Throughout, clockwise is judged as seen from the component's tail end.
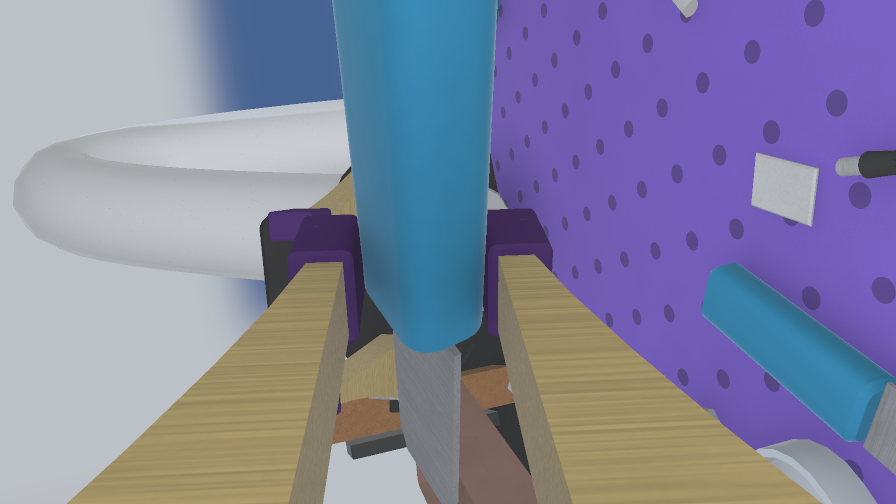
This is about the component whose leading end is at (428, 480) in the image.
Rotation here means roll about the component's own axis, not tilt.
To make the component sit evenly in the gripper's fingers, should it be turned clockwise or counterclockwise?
clockwise
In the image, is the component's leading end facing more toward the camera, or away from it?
away
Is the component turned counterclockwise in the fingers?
yes
